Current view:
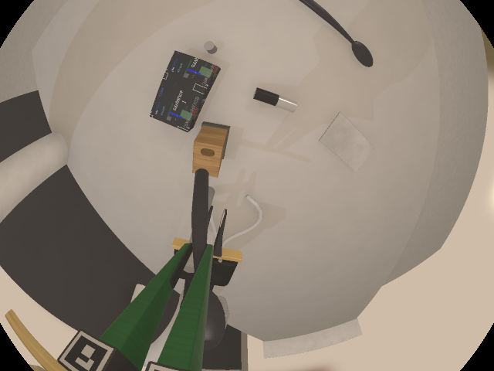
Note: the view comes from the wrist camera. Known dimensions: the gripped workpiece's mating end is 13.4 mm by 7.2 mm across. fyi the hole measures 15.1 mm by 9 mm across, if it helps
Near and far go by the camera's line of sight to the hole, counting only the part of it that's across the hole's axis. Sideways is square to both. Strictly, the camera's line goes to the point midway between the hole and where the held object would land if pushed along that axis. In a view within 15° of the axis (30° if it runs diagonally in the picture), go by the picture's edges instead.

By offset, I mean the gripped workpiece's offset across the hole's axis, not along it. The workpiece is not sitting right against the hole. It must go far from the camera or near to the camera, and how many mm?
Near to the camera, by 8.0 mm.
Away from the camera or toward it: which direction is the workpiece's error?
Away from the camera.
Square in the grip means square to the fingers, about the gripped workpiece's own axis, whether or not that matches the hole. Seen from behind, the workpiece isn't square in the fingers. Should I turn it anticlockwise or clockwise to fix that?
anticlockwise
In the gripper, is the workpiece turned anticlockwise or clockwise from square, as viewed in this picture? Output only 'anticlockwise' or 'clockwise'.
clockwise
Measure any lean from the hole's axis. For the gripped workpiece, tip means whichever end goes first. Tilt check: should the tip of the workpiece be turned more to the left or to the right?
right
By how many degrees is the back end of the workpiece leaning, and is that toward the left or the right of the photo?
10°, toward the right.
